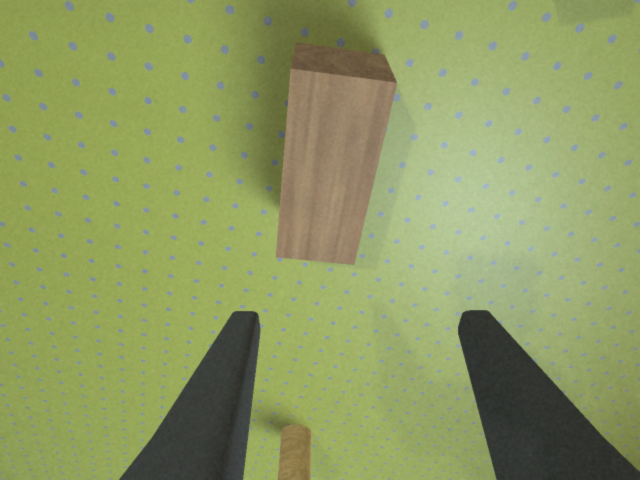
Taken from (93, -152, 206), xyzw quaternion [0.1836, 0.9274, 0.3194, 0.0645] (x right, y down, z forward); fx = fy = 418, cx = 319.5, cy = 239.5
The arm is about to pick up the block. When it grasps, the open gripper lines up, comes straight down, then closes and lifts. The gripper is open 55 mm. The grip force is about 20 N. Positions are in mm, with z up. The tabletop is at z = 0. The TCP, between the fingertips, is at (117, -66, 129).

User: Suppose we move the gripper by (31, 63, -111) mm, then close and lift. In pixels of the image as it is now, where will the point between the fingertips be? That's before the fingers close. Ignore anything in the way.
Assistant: (331, 255)

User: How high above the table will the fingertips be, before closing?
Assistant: 18 mm

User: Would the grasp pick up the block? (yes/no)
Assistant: no

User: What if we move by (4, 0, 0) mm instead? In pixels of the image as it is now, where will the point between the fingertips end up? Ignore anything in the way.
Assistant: (346, 324)

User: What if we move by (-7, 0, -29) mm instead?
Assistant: (372, 247)
